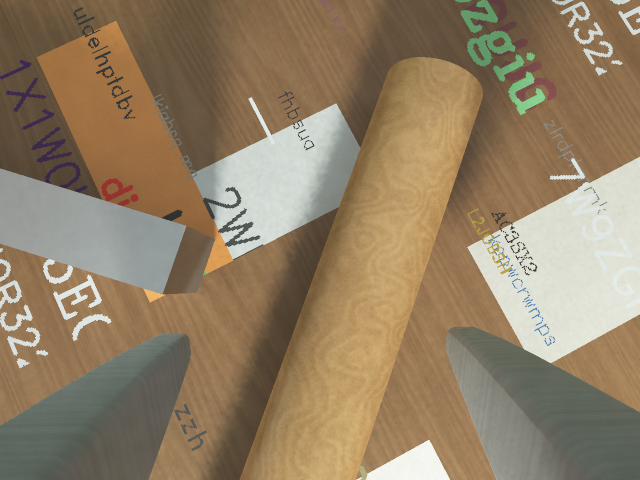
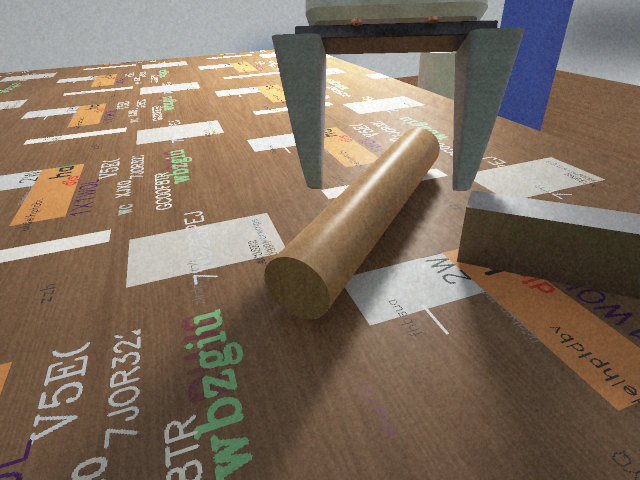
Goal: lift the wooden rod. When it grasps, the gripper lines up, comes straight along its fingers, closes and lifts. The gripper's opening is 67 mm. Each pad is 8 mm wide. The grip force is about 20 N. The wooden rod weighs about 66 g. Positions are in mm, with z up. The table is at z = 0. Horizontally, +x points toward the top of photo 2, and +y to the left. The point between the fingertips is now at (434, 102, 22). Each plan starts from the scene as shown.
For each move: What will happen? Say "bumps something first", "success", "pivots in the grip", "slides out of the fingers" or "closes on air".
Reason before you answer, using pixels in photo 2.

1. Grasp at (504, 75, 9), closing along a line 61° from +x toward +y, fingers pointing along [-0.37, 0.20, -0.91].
Open fingertips: (366, 154) and (462, 169)
Their height above the table: 9 mm
Way in: clear.
The fingers overlap it by 23 mm from their tips.
Width at the pads: 28 mm
Once gripped, the pads press on it head-on.
Weight: about 66 g
Center of mass: (374, 198)
The pads can hold that.
Answer: success

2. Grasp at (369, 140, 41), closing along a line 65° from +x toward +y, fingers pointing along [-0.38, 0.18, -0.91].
Open fingertips: (231, 207) and (400, 242)
Their height above the table: 41 mm
Way in: clear.
Between the pads: nothing. They close 12 mm short of it.
Answer: closes on air

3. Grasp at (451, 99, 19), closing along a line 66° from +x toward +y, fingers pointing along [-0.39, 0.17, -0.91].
Open fingertips: (332, 173) and (450, 190)
Their height above the table: 19 mm
Way in: clear.
The fingers overlap it by 13 mm from their tips.
Width at the pads: 27 mm
Once gripped, the pads press on it about 15° from head-on.
Weight: about 66 g
Center of mass: (374, 198)
The pads can hold that.
Answer: success

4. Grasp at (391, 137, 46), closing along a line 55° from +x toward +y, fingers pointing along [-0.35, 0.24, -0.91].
Open fingertips: (254, 168) and (393, 205)
Their height above the table: 46 mm
Way in: clear.
Between the pads: nothing. They close 17 mm short of it.
Answer: closes on air

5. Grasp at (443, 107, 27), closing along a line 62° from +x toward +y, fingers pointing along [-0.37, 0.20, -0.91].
Open fingertips: (319, 165) and (439, 185)
Their height above the table: 27 mm
Way in: clear.
The fingers overlap it by 4 mm from their tips.
They meet a corner or a slope.
That's too steep for friction to hold.
Answer: slides out of the fingers
